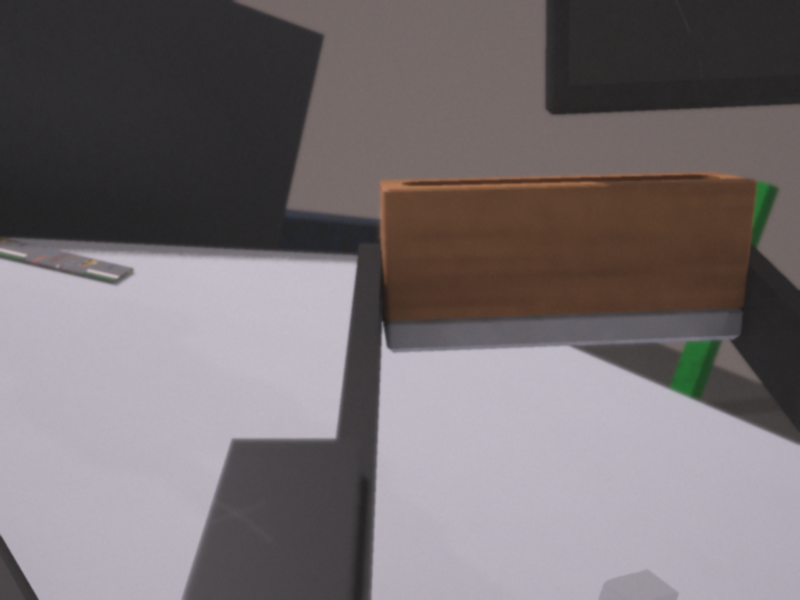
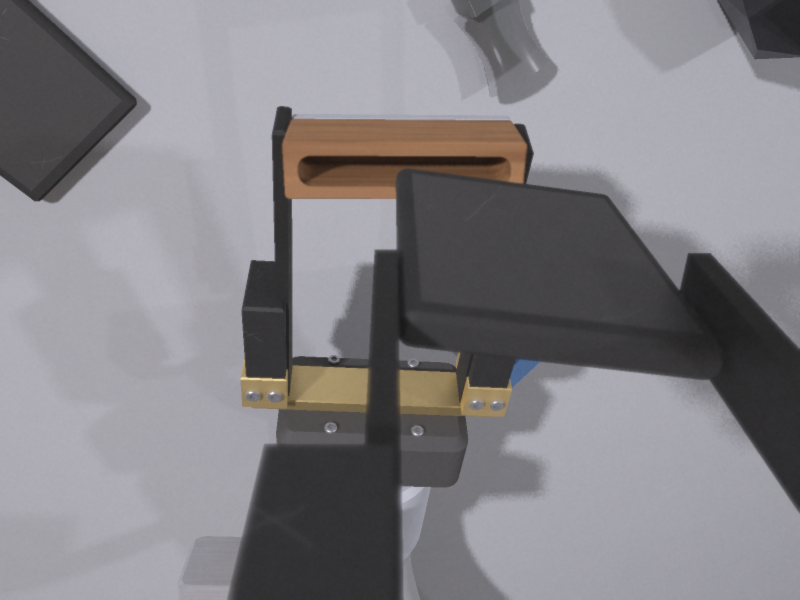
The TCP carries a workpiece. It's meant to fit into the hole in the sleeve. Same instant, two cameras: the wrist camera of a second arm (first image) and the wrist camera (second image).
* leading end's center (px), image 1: (705, 108)
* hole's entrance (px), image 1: (561, 180)
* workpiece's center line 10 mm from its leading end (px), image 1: (708, 50)
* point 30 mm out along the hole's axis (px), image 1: (568, 6)
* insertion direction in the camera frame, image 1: [0.02, 0.97, 0.26]
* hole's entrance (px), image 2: (404, 171)
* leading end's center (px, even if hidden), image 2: (503, 192)
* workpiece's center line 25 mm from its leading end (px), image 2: (517, 229)
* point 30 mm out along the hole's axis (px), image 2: (410, 212)
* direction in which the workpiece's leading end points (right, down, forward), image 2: [-0.01, -0.47, 0.88]
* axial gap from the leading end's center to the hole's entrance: 12.4 mm
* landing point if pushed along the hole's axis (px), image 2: (496, 176)
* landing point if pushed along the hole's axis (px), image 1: (699, 177)
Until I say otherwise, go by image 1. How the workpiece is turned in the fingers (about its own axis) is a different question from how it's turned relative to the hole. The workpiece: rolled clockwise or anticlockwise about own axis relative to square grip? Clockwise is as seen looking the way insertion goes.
clockwise
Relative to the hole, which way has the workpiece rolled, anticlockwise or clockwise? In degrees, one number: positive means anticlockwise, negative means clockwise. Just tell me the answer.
-7
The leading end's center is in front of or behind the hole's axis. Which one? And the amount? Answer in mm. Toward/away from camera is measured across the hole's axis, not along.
8.0 mm behind
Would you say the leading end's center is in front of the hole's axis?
no
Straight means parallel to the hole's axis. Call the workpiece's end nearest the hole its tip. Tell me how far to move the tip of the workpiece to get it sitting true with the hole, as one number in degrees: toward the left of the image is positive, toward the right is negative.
2°
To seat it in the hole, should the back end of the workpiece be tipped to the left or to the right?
right
